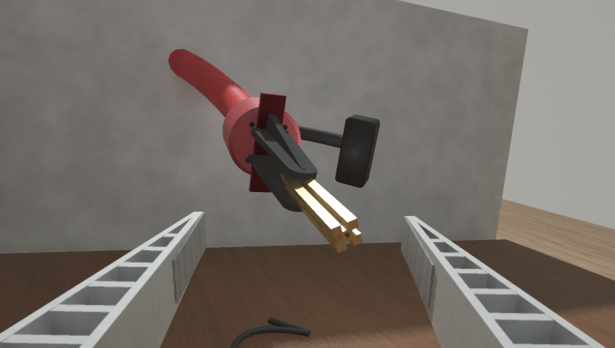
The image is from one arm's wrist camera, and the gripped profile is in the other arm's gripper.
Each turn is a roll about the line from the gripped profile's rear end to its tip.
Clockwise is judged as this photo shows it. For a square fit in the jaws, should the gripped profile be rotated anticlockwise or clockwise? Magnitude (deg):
24° clockwise

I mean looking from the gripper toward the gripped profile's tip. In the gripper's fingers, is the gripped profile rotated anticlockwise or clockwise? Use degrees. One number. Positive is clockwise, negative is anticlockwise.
+24

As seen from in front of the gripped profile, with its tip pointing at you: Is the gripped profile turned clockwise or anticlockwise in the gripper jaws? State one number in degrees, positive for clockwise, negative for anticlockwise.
-24
